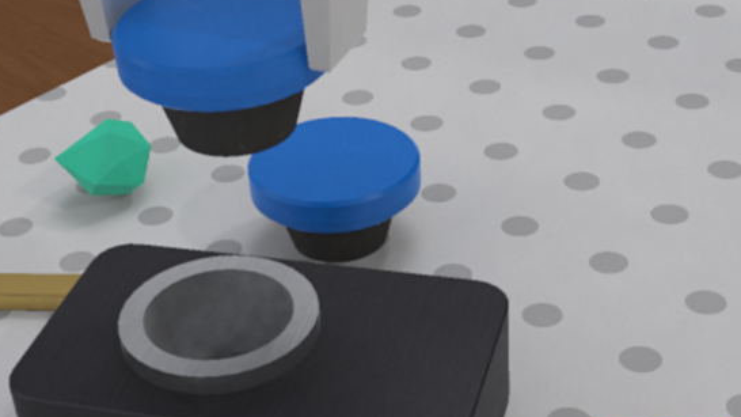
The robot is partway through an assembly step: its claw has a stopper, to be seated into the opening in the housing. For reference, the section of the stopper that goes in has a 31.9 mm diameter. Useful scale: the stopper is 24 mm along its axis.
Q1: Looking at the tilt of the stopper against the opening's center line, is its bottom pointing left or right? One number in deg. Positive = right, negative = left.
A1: 0
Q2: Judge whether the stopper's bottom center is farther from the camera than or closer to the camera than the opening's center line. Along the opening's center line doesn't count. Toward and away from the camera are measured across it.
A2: Farther
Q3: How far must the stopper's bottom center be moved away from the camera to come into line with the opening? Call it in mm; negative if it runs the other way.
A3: -15.4
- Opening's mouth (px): (218, 312)
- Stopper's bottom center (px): (236, 126)
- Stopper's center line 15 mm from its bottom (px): (228, 61)
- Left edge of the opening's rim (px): (142, 323)
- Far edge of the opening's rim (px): (213, 270)
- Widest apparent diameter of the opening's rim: 152 px
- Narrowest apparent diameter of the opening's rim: 89 px
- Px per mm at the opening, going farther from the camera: 2.8
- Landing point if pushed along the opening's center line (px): (254, 266)
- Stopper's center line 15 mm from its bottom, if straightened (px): (228, 61)
